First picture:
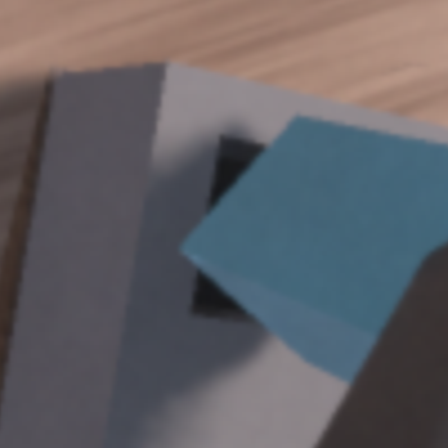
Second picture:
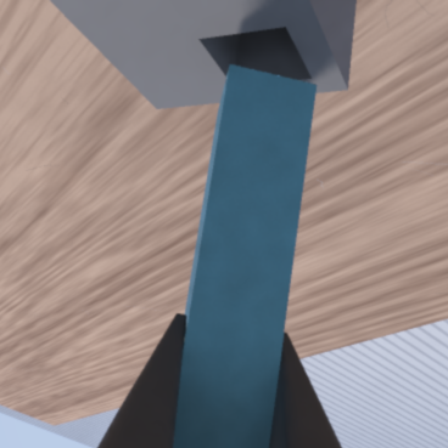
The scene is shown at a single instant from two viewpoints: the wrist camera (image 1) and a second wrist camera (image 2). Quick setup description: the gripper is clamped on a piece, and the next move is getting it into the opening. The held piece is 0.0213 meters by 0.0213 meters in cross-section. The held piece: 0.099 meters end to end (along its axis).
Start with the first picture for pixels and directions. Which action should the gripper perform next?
Tilt the piece's tail end 5° toward the top of the picture, pivoting on its tip. Twist it 31° anticlockwise, as seen from its tail end. Shift the piece 3.1 mm away from the viewer. Then slide it straight in.
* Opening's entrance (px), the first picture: [289, 240]
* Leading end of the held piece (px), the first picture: [298, 239]
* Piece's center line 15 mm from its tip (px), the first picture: [347, 256]
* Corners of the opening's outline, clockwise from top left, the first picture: [220, 134], [384, 170], [355, 340], [189, 314]
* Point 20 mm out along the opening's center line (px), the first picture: [353, 249]
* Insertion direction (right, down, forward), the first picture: [-0.53, -0.11, 0.84]
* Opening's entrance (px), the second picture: [257, 59]
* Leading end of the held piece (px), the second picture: [264, 97]
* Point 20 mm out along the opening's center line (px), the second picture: [249, 133]
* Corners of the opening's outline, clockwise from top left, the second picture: [198, 39], [285, 26], [312, 78], [233, 87]
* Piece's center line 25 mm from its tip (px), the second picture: [251, 189]
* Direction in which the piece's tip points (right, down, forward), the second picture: [0.14, -0.97, 0.19]
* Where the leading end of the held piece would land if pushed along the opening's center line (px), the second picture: [269, 58]
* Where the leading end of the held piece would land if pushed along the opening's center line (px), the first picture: [266, 234]
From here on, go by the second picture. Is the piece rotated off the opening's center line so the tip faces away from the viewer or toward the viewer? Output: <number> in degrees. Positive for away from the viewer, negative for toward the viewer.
4
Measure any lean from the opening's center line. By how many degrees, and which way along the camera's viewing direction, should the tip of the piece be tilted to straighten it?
4° toward the camera
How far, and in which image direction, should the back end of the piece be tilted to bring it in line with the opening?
2° to the right
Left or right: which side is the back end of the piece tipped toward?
Left
